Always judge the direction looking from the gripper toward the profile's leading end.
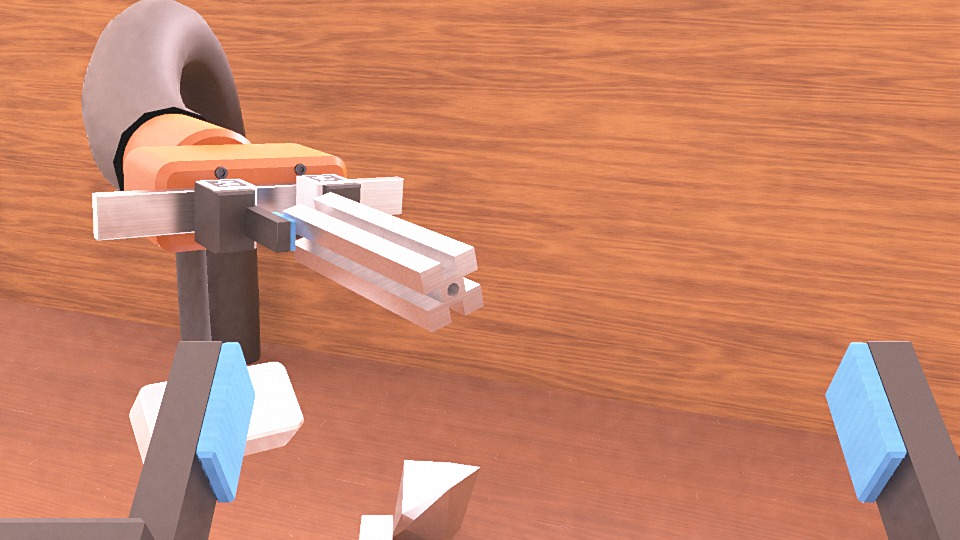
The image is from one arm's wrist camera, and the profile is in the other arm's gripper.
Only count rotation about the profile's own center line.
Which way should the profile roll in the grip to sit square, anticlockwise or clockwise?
anticlockwise
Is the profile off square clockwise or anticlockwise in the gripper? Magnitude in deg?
clockwise, 16.6 degrees
